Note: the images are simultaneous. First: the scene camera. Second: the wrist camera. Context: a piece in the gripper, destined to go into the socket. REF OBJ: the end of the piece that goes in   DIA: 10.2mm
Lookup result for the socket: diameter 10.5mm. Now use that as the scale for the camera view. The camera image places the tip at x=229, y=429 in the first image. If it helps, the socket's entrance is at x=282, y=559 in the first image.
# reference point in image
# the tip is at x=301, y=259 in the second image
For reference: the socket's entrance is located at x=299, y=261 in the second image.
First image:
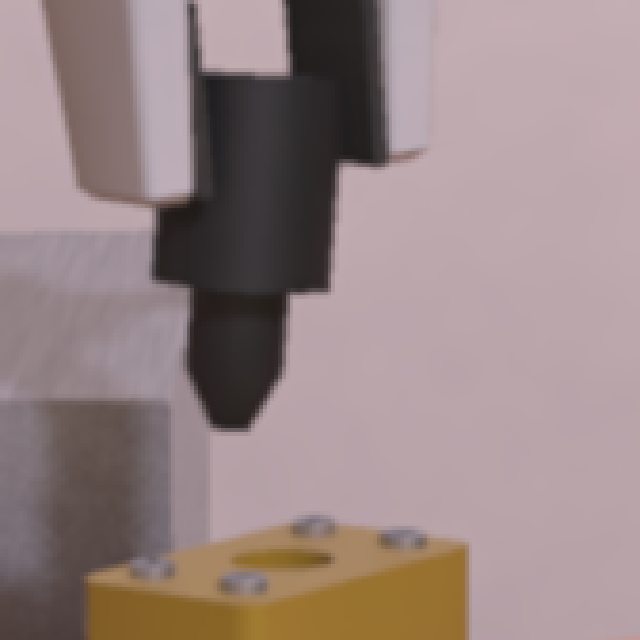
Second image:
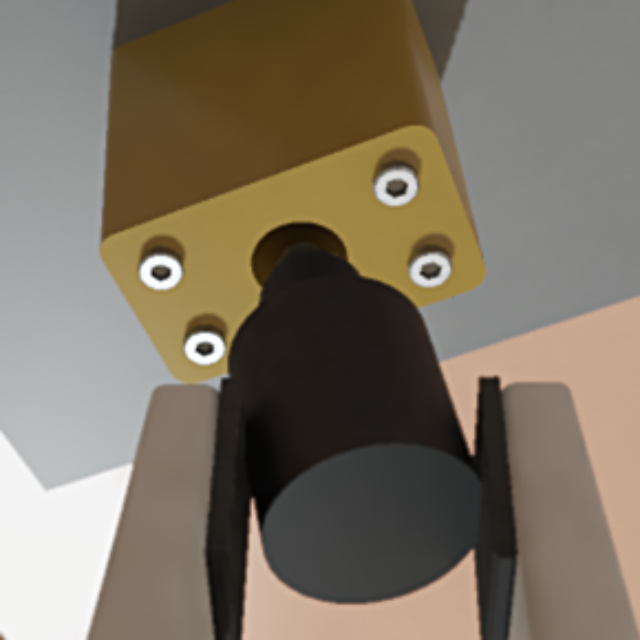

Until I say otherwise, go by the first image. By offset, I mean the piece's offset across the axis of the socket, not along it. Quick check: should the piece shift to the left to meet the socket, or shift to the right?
It should shift to the right.
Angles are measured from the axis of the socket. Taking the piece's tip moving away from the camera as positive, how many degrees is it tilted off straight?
-3°
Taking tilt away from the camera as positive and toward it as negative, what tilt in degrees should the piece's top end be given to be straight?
-3°
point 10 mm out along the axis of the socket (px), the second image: x=305, y=320
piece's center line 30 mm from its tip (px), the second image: x=360, y=473
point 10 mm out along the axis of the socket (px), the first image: x=281, y=462
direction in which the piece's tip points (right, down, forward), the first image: [-0.06, 0.98, 0.17]
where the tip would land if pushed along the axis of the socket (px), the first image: x=231, y=545
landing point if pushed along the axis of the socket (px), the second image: x=294, y=188
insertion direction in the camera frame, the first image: [0.03, 0.98, 0.22]
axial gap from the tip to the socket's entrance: 12 mm
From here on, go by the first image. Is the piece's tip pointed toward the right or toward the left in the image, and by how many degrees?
Toward the left, 5°
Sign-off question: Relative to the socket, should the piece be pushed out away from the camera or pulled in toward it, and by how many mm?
In toward the camera, 8 mm
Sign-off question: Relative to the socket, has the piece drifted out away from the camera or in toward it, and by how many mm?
Out away from the camera, 8 mm
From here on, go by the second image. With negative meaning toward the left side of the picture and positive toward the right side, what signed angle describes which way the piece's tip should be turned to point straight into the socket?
+6°
